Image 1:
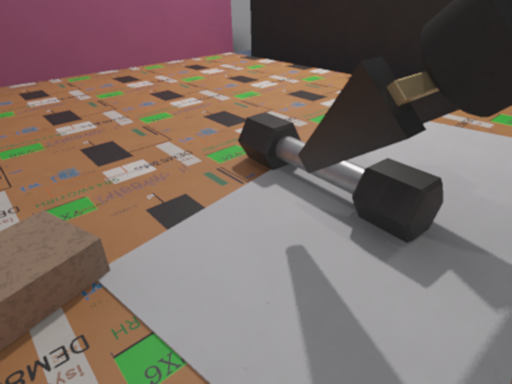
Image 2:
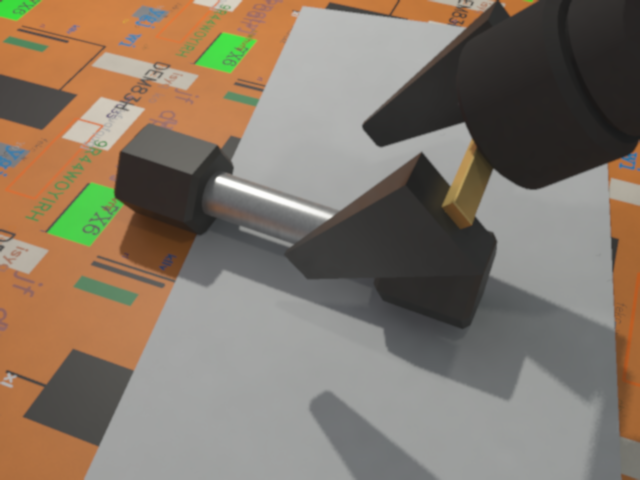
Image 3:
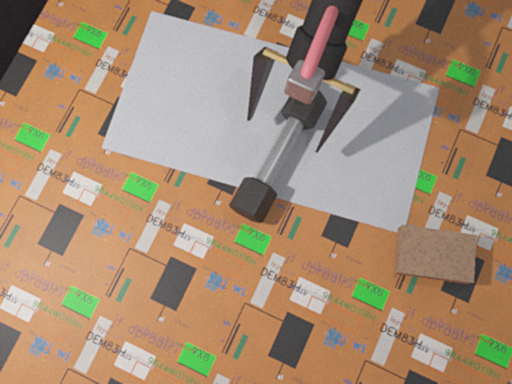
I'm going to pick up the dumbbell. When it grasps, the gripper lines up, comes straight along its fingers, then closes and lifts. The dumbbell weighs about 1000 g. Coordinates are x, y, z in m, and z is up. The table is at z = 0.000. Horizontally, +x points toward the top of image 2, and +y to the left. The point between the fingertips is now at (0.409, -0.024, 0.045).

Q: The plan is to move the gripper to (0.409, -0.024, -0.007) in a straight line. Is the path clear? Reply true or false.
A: false
